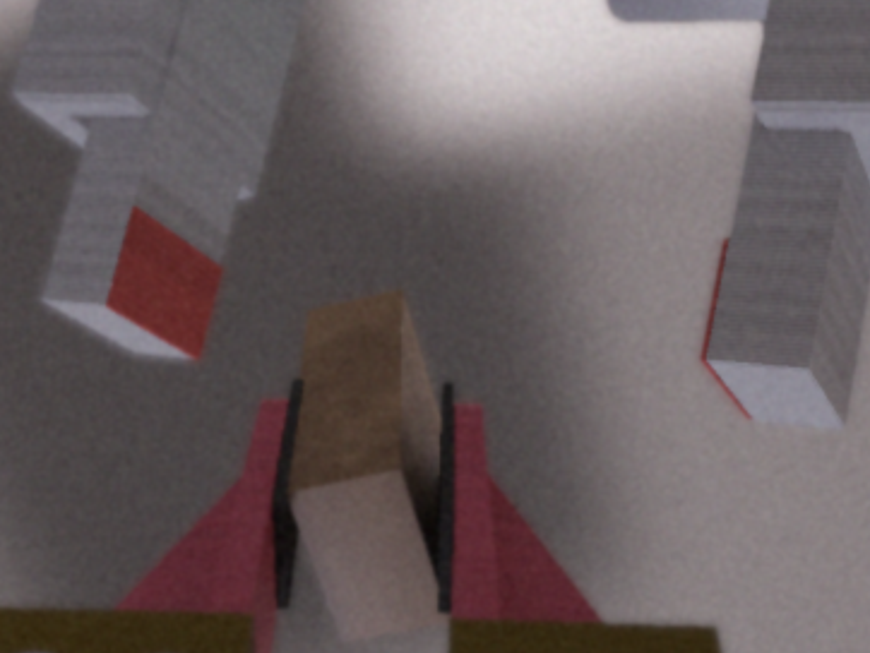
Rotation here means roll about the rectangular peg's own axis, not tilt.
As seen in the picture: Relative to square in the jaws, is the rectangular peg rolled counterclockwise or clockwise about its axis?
counterclockwise
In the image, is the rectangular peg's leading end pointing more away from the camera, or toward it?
away
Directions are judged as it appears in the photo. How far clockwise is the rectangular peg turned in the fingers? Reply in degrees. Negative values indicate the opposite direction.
-15
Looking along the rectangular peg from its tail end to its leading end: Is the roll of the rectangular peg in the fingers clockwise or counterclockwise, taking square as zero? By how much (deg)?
15° counterclockwise
